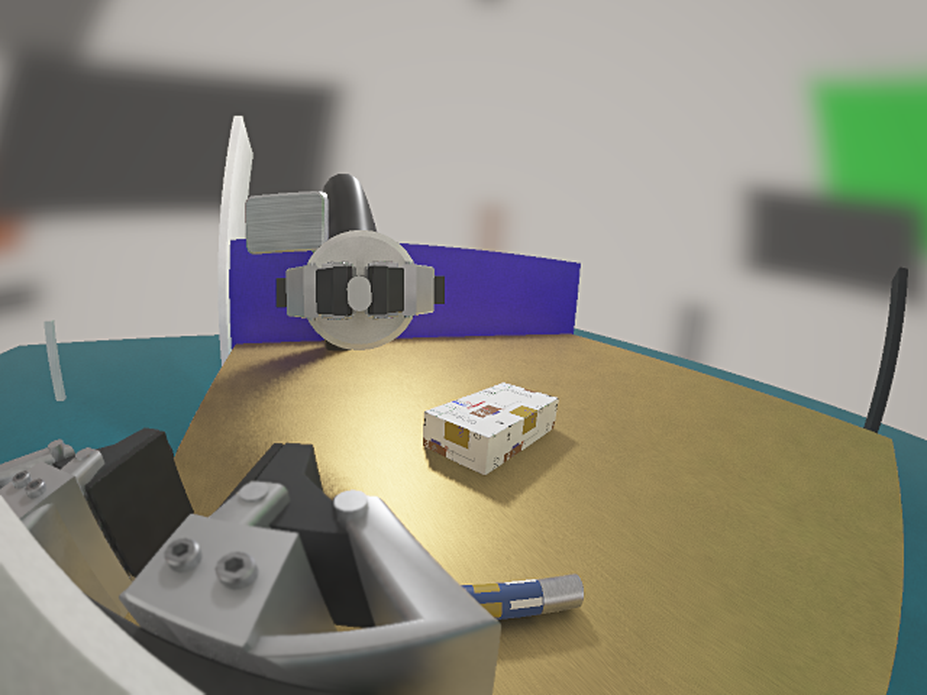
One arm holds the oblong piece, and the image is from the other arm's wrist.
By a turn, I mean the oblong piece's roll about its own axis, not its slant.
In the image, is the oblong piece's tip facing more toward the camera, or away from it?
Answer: toward
